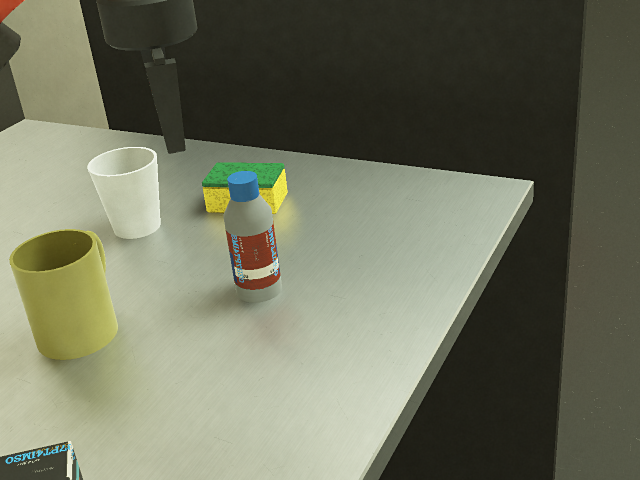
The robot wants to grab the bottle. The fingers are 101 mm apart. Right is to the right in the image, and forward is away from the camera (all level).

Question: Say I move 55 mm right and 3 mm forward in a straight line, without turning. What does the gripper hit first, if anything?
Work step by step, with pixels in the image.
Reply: Path of the gripper's tip: [170, 129] to [230, 123]
Height above the table: 184 mm to 184 mm
Nothing is in the way.
Answer: Nothing
